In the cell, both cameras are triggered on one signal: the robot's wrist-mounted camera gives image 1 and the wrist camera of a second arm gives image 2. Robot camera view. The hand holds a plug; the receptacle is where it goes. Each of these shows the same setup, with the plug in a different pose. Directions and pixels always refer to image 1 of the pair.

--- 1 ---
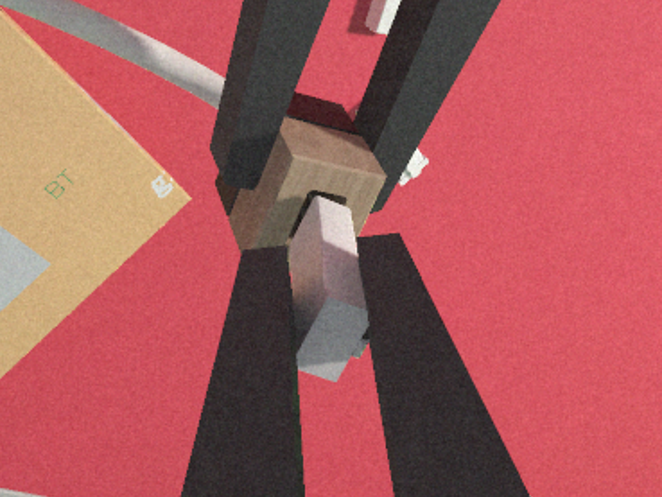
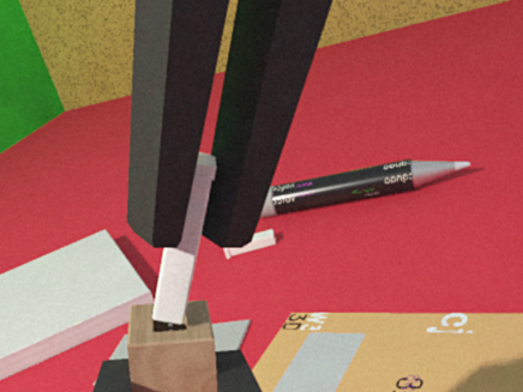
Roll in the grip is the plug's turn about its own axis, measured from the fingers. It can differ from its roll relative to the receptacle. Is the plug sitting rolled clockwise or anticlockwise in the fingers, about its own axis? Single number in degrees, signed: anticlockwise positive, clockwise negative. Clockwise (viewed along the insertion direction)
-31
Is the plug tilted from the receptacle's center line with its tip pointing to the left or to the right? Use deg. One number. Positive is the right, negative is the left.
+9
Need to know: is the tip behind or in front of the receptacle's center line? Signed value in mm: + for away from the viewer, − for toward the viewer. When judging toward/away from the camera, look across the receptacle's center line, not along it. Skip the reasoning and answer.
0.0
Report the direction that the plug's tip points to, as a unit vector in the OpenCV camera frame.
[-0.13, -0.47, 0.87]

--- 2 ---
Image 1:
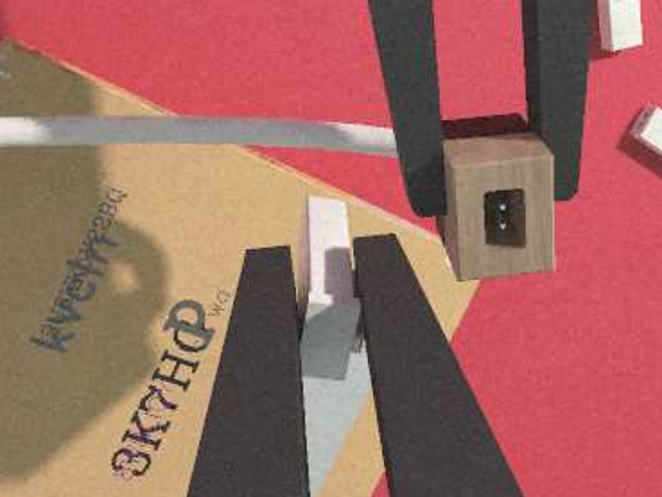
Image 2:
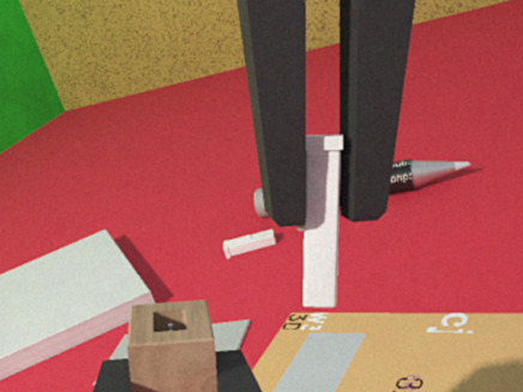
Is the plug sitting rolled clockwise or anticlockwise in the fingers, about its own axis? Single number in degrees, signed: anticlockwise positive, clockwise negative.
-15
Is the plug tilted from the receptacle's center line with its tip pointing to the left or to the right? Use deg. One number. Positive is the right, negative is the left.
+3
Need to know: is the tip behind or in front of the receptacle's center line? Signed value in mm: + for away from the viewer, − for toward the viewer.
-9.8
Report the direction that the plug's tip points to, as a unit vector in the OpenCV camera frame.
[-0.10, -0.49, 0.87]

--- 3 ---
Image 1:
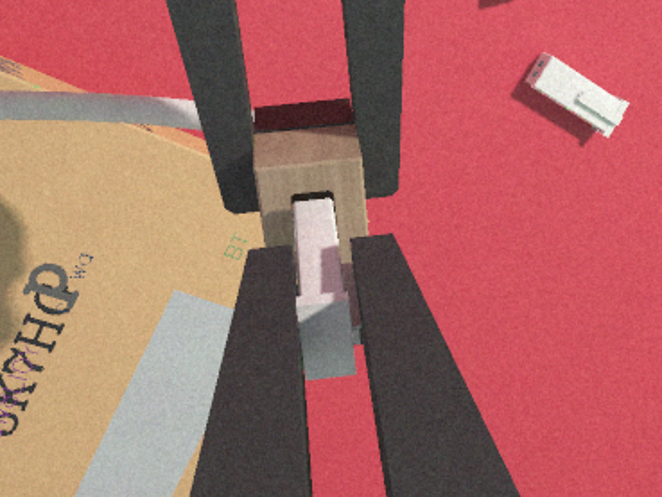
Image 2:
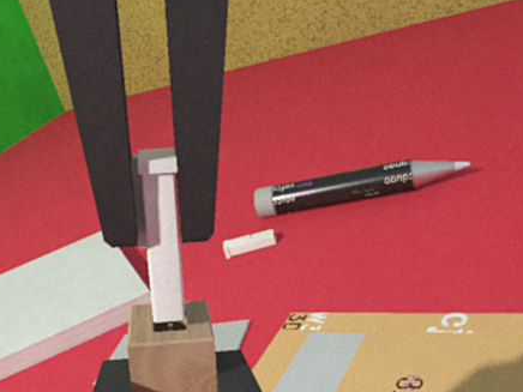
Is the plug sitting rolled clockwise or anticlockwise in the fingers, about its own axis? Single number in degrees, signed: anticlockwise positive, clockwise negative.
0
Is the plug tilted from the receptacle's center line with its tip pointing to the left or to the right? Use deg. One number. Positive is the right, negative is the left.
0
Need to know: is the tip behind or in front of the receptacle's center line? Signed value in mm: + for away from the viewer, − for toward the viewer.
0.0
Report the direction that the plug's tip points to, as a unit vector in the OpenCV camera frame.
[-0.13, -0.47, 0.87]

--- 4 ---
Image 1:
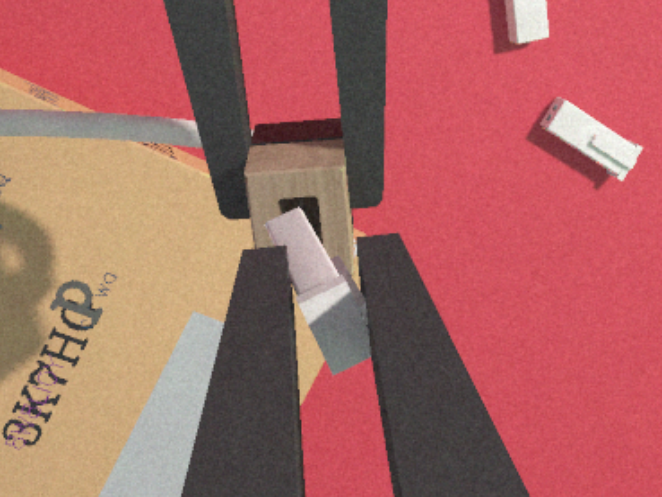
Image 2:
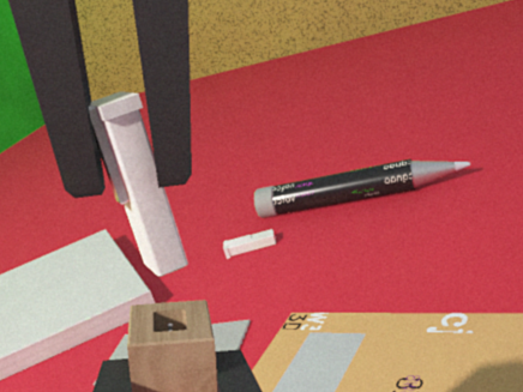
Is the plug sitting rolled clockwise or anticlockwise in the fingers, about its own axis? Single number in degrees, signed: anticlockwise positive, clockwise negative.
+17
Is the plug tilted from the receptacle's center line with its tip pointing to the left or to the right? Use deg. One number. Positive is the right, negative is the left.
-13
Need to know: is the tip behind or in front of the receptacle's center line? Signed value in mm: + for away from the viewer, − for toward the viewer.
-2.9
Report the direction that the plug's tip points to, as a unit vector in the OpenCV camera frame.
[-0.29, -0.36, 0.89]

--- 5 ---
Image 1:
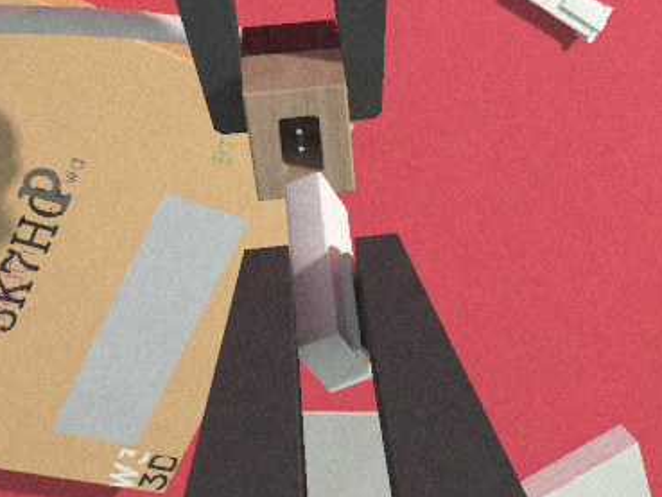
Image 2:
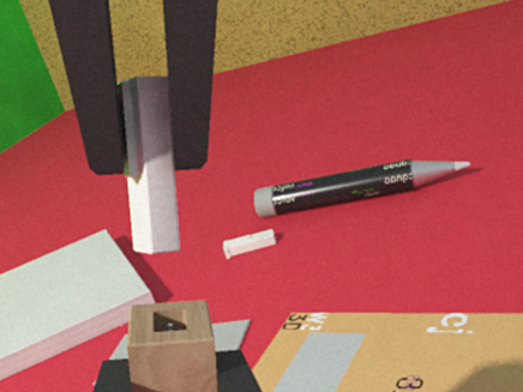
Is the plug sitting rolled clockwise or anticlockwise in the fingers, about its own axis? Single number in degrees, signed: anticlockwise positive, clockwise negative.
+21
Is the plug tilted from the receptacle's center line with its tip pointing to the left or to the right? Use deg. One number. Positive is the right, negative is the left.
0
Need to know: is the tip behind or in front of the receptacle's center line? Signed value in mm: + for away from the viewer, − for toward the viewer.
+0.8
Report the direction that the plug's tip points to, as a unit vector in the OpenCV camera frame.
[-0.14, -0.73, 0.67]
